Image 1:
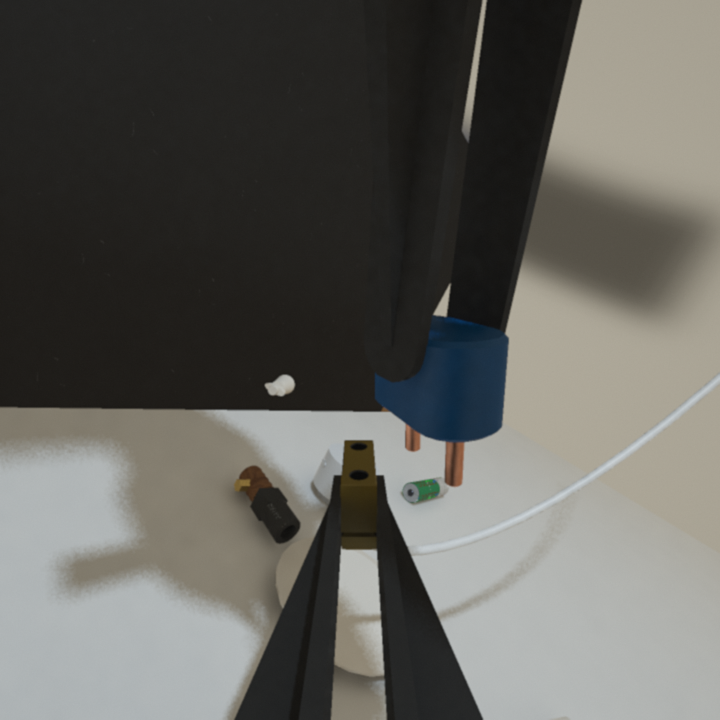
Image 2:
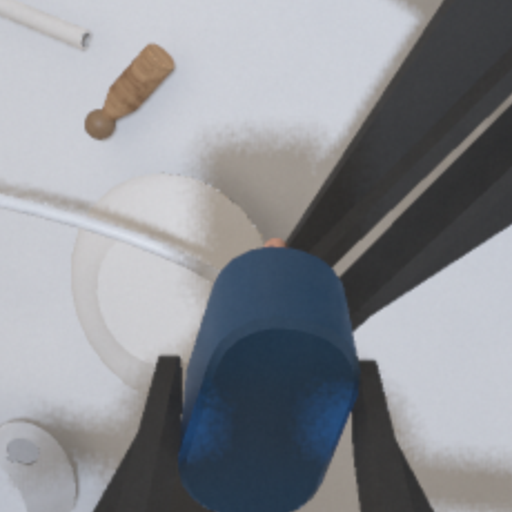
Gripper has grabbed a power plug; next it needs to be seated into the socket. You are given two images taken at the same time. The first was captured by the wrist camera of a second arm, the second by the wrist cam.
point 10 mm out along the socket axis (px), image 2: (255, 418)
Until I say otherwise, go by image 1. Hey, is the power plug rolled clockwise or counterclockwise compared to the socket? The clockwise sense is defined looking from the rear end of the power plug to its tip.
counterclockwise
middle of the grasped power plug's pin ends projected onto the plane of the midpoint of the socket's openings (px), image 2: (261, 257)
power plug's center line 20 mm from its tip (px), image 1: (433, 394)
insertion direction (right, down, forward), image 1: [0.00, 0.97, 0.24]
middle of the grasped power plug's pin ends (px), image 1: (431, 464)
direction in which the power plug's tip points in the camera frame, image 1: [0.02, 0.97, 0.26]
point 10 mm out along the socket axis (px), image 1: (358, 431)
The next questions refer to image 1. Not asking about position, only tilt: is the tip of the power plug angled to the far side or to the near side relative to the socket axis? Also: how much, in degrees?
1° to the far side
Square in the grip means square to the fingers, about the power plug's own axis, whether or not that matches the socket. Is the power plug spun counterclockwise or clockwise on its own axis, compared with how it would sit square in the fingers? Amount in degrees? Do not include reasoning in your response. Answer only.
16° clockwise
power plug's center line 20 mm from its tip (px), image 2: (264, 356)
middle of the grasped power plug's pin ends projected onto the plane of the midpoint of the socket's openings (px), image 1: (429, 504)
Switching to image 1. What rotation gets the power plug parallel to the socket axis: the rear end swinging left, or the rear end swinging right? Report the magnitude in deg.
1° right
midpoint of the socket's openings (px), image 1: (358, 459)
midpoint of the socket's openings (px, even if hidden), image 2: (255, 386)
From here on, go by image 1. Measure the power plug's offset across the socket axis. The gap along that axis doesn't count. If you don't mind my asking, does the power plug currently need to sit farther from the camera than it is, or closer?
farther
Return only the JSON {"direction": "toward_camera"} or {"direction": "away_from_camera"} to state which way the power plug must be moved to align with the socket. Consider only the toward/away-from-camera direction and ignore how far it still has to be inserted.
{"direction": "away_from_camera"}
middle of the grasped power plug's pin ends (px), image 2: (261, 290)
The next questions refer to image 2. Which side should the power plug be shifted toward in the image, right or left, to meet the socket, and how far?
Left, 1 mm
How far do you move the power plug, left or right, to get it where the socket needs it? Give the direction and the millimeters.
1 mm left
